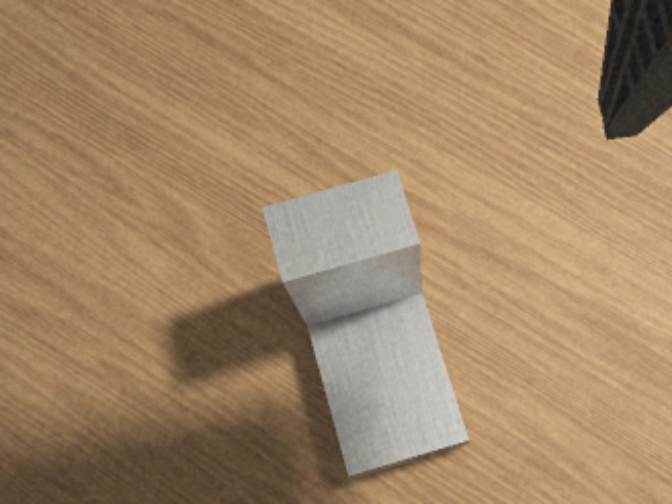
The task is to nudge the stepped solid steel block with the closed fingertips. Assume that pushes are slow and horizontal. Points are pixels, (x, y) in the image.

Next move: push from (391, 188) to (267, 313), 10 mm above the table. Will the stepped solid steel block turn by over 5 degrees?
Yes
